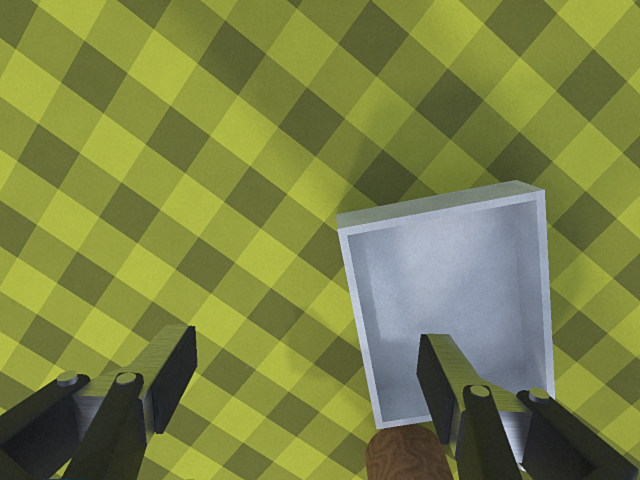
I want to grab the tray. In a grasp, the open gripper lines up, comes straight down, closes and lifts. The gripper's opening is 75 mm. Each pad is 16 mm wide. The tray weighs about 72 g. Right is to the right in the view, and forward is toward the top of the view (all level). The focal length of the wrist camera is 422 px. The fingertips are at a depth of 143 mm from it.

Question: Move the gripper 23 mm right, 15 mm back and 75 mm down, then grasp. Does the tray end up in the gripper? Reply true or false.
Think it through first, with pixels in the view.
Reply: Open fingertips: [285, 295] and [429, 300]
Their height above the table: 24 mm
Way in: clear.
The fingers overlap it by 6 mm from their tips.
Width at the pads: 7 mm
Once gripped, the pads press on it head-on.
Weight: about 72 g
Center of mass: [442, 303], 51 mm horizontally from the middle of where it's gripped
The pads can hold that.
Answer: true
